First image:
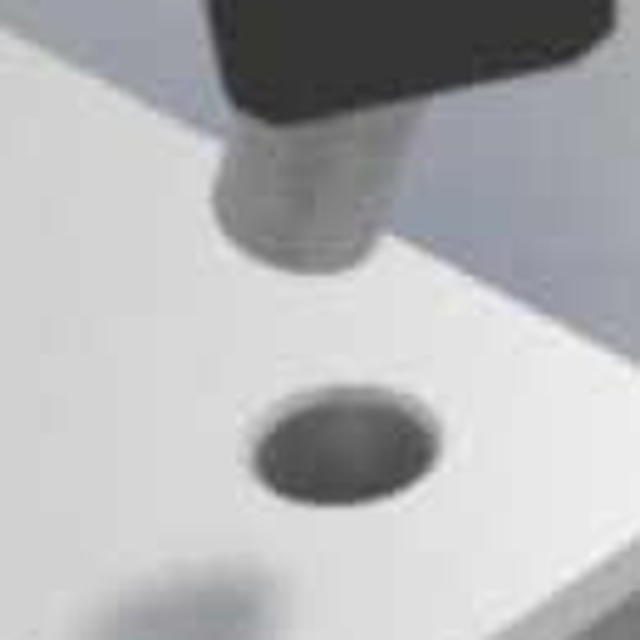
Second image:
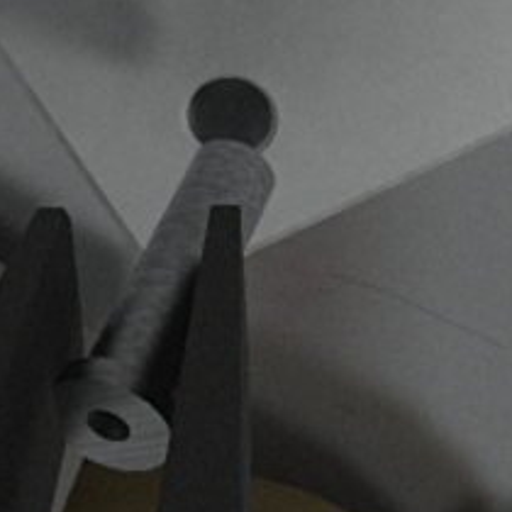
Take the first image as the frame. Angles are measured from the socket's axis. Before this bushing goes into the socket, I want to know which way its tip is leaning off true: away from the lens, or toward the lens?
Away from the lens
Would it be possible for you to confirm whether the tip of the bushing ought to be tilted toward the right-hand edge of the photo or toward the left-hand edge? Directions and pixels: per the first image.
It ought to be tilted toward the right-hand edge.
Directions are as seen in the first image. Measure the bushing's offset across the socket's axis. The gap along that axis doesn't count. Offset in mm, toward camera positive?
-0.9 mm
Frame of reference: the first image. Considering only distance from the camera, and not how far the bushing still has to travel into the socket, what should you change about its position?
Move it closer to the camera
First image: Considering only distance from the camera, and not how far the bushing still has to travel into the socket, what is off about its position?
It is too far from the camera
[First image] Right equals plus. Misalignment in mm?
-0.9 mm
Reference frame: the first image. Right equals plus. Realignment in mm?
0.9 mm
